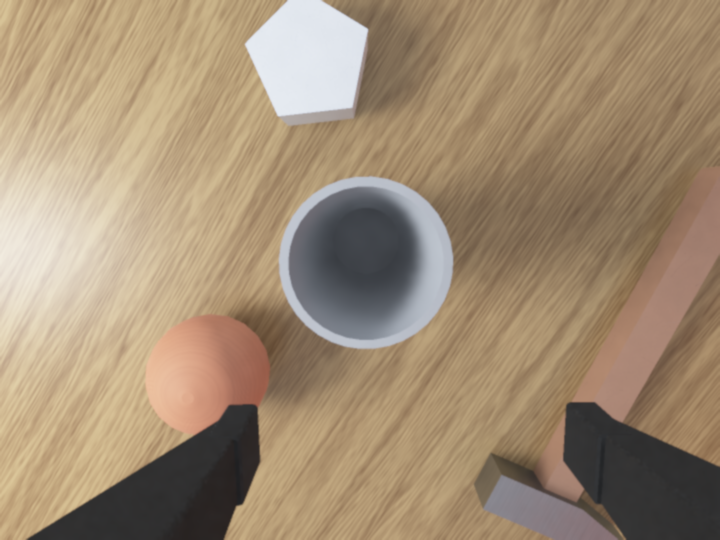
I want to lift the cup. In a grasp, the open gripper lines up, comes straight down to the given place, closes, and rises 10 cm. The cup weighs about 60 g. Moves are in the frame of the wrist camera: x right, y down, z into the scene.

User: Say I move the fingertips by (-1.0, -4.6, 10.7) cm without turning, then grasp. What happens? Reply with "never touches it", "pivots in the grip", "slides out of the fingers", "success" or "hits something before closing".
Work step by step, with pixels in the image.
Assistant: Open fingertips: (288, 255) and (442, 253)
Their height above the table: 6.2 cm
Way in: clear.
The fingers overlap it by 4.3 cm from their tips.
Width at the pads: 6.2 cm
Once gripped, the pads press on it head-on.
Weight: about 60 g
Center of mass: (365, 249), 0.1 cm horizontally from the middle of where it's gripped
The pads can hold that.
Answer: success

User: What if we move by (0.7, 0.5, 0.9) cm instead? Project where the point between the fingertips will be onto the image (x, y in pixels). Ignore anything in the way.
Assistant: (432, 442)

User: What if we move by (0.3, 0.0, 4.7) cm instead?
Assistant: (403, 384)

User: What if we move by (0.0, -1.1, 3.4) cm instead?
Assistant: (398, 360)

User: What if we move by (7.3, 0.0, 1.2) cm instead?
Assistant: (684, 416)

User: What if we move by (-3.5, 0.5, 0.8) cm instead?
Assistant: (271, 441)

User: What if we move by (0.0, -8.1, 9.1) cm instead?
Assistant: (387, 172)

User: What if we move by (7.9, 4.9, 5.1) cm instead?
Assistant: (622, 521)

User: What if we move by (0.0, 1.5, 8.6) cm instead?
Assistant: (388, 397)
